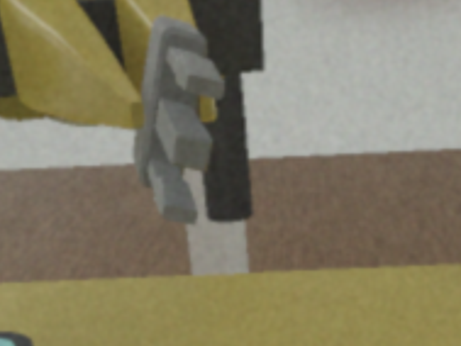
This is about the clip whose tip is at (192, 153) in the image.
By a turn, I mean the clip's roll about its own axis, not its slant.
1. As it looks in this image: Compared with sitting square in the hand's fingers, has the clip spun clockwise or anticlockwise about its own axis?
Clockwise
